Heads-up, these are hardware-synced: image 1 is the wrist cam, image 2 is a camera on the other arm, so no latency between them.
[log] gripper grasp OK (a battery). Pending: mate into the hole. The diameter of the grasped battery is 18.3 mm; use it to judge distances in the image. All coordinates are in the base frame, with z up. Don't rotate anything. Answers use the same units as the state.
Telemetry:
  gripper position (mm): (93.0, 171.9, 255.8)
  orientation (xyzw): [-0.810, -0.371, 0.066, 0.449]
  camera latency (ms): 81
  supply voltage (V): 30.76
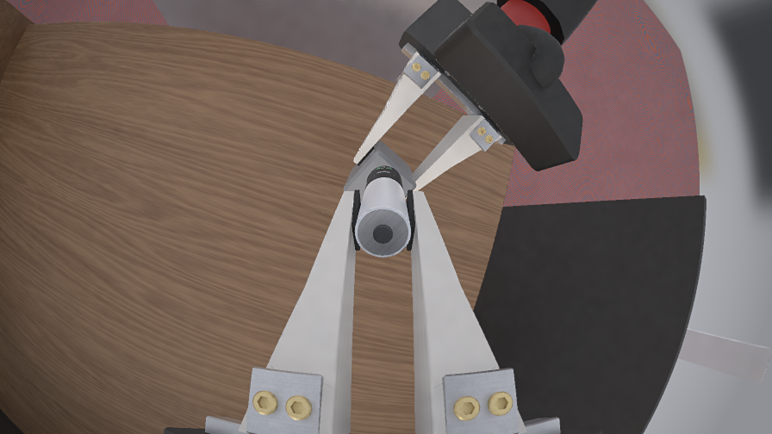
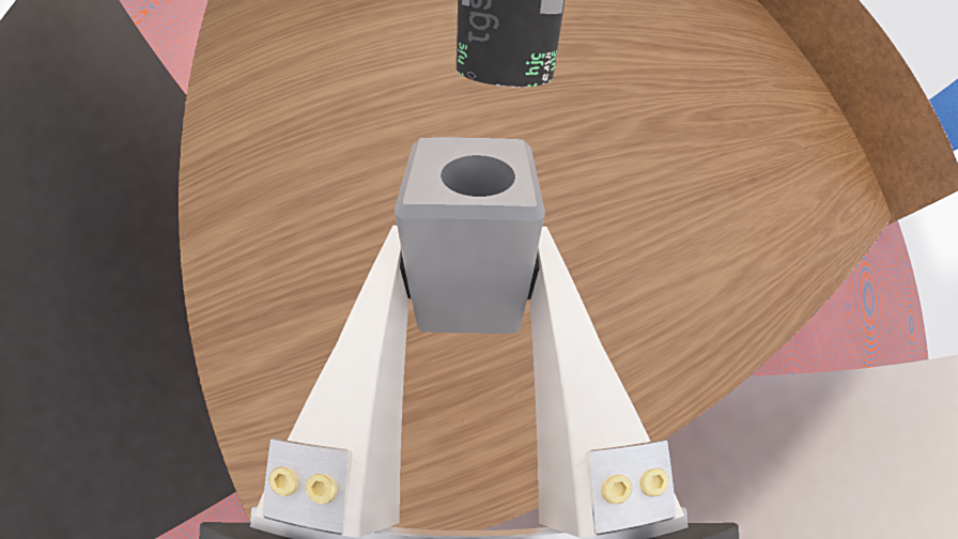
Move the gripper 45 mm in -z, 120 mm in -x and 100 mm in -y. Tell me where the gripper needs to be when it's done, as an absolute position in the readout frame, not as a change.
(-27.0, 71.9, 210.8)
